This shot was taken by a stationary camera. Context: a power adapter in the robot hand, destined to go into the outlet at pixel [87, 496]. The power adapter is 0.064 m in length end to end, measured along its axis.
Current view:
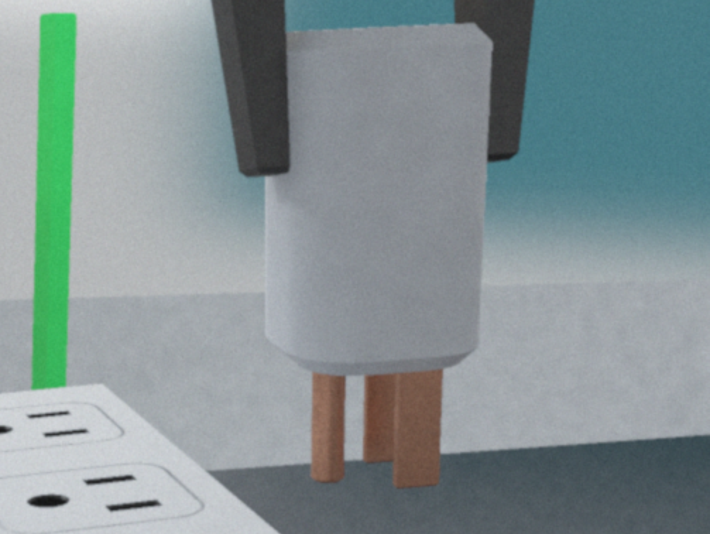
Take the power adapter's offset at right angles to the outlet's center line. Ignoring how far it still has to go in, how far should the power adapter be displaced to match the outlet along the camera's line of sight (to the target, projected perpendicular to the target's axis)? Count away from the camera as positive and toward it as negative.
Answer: -8.4 mm

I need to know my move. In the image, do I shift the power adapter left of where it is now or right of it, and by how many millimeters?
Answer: Left of it, 40.5 mm

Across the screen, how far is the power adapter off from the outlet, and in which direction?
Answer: 40.5 mm to the right
